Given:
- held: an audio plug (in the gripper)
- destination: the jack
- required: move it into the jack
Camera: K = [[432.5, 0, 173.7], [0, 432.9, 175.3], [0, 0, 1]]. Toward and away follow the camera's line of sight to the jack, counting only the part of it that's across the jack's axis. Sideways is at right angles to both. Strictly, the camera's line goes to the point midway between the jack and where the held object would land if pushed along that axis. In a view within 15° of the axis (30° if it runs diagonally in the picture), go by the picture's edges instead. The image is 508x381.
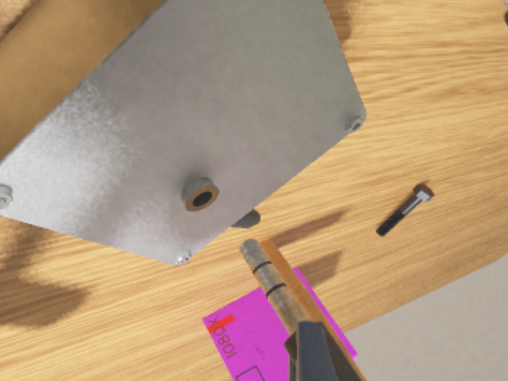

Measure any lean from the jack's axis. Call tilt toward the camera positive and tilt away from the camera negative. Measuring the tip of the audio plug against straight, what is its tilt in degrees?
-6.1°
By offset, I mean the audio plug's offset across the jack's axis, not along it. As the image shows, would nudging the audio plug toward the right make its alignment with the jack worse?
Yes
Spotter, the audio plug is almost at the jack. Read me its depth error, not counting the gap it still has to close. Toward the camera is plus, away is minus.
-12 mm
